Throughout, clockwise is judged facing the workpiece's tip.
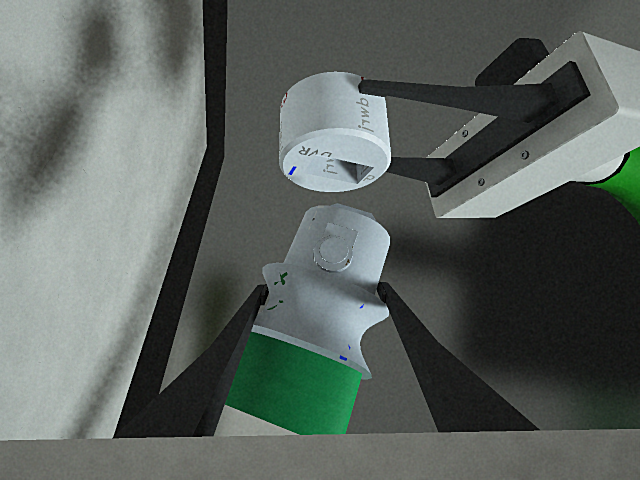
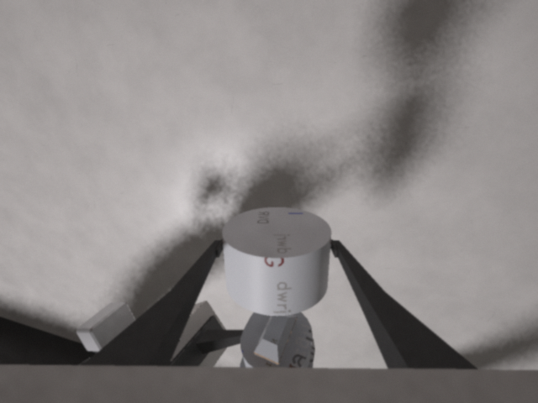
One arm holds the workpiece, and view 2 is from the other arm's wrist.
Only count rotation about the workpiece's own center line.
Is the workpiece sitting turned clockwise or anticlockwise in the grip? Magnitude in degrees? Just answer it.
anticlockwise, 1°

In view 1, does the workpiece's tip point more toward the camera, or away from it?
away
